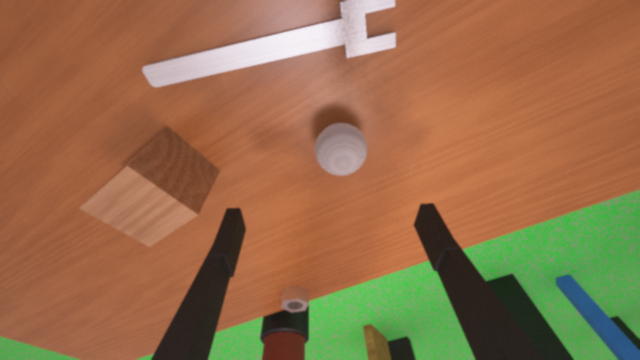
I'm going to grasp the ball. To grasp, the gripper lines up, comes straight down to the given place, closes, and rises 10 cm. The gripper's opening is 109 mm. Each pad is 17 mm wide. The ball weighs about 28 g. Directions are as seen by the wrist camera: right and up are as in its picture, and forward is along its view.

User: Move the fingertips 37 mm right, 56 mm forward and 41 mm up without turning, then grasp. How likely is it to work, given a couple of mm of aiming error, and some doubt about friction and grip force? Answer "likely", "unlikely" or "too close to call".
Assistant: too close to call
